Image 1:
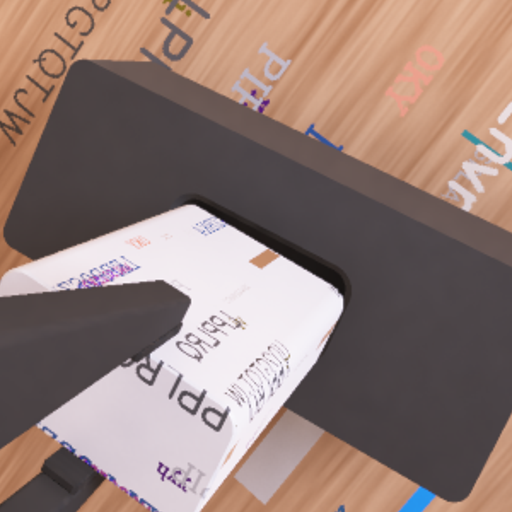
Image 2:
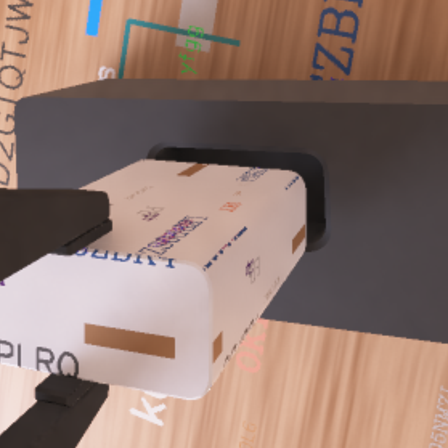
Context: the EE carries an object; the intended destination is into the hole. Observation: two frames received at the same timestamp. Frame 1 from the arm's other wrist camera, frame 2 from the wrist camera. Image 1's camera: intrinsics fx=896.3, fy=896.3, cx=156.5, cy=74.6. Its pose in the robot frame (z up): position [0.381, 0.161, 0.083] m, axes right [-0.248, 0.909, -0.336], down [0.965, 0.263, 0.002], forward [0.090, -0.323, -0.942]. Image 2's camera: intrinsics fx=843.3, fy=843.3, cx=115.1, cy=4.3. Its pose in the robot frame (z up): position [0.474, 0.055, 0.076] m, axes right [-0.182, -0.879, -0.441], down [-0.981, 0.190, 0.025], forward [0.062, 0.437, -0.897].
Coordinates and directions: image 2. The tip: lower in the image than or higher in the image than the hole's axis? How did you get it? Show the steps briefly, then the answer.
Tip at (215, 207), hole at (234, 194)
Gap along the axis ≈ 8.8 mm
Pushed straight in, it lands at (227, 198)
Its miss has a component of 4.6 px down in the image
Scale that way ≈ 4.24 px/mm
Offset = 4.6 / 4.24 = 1.1 mm
Final answer: Lower

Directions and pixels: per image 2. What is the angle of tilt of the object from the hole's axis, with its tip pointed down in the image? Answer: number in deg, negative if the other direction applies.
1

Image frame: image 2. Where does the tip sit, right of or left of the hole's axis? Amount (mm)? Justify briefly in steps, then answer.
Tip at (215, 207), hole at (234, 194)
Gap along the axis ≈ 8.8 mm
Pushed straight in, it lands at (227, 198)
Its miss has a component of 6.2 px left
Scale that way ≈ 4.12 px/mm
Offset = 6.2 / 4.12 = 1.5 mm
Final answer: 1.5 mm left

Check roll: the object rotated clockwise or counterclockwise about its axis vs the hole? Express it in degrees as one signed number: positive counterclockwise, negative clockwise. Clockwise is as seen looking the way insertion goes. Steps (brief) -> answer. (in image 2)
Across its tip, its midline runs from (215, 249) to (215, 166)
Matched to the hole, that would run from (216, 249) to (213, 166)
So it's rolled about 2° clockwise
Final answer: -2

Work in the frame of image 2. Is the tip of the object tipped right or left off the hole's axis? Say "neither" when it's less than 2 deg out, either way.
Left

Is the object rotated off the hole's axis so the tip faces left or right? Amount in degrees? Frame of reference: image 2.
3 deg left

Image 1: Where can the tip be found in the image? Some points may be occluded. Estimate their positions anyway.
(244, 284)

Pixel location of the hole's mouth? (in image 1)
(246, 276)

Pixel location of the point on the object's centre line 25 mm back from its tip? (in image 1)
(204, 313)

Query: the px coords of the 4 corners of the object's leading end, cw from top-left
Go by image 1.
(184, 200), (347, 296), (307, 373), (150, 273)

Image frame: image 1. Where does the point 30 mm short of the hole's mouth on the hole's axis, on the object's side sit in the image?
(208, 309)

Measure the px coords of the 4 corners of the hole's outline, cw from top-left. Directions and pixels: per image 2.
(150, 147), (321, 155), (325, 246), (154, 230)

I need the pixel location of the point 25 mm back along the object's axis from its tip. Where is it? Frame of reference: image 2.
(179, 235)

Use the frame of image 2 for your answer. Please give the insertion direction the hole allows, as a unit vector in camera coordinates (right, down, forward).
[0.44, -0.02, 0.90]

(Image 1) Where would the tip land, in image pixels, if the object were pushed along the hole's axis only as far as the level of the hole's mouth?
(254, 275)
